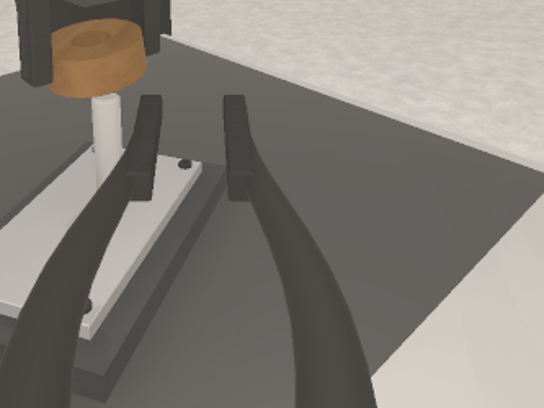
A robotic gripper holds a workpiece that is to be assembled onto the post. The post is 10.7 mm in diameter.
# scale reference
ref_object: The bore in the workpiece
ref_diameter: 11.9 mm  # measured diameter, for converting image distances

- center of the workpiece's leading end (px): [97, 73]
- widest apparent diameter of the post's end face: 22 px
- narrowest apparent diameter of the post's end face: 9 px
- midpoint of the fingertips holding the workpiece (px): [94, 65]
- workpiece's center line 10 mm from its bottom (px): [92, 43]
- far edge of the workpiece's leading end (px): [96, 53]
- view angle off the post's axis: 67°
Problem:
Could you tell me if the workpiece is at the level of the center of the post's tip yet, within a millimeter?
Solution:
no
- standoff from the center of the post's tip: 24.2 mm
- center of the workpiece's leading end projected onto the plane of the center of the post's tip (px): [101, 145]
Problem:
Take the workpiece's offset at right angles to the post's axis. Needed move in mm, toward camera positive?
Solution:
-38.7 mm
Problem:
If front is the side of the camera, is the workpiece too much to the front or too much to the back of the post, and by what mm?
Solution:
Too much to the front, 38.7 mm.
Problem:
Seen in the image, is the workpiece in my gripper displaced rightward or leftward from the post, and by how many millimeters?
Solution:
Leftward, 2.3 mm
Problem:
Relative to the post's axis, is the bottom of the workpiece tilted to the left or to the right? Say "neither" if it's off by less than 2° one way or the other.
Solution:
right
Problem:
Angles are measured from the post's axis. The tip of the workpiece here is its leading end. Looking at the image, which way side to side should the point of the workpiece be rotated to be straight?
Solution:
Left
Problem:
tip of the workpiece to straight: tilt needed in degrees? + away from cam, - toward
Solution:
-5°
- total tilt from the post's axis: 8°
